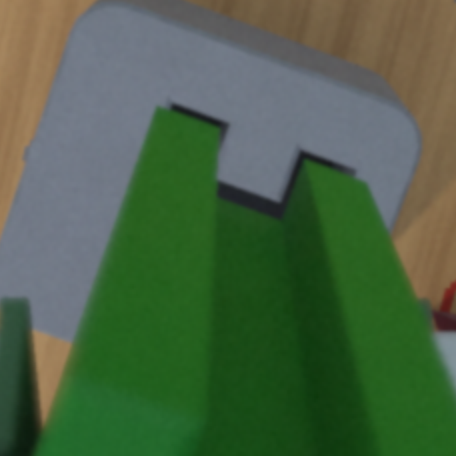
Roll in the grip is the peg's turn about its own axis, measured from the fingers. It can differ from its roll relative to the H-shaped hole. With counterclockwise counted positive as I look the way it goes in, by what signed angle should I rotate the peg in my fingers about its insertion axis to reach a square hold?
20°
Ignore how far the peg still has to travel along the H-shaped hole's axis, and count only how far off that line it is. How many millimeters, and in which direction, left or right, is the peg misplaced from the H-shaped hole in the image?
1 mm, left
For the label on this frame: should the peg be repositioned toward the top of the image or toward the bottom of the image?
Bottom
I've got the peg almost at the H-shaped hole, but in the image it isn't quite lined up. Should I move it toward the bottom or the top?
bottom
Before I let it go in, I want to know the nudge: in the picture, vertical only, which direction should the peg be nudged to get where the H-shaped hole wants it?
Down
